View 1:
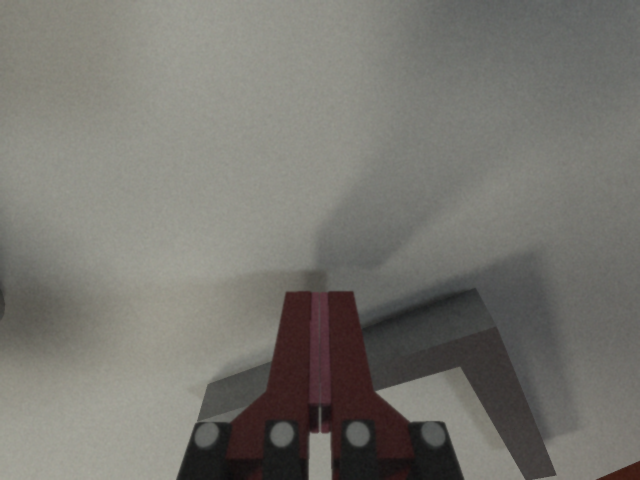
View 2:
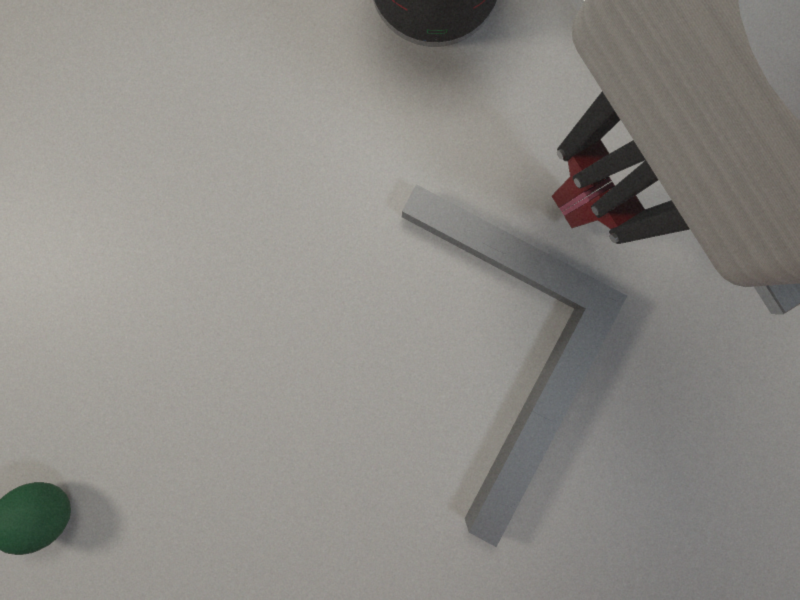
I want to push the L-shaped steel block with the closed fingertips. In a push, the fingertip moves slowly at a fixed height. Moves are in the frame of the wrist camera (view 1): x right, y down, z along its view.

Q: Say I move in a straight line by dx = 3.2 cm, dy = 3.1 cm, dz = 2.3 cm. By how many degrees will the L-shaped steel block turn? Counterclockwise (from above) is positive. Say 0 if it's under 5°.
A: 0

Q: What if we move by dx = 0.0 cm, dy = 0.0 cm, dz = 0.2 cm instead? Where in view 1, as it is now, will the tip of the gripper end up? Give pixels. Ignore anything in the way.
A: (319, 305)

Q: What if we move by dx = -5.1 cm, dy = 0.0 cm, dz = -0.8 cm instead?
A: (150, 312)

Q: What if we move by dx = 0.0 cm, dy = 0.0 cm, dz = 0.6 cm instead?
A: (319, 303)

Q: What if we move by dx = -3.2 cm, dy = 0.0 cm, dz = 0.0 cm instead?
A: (220, 307)
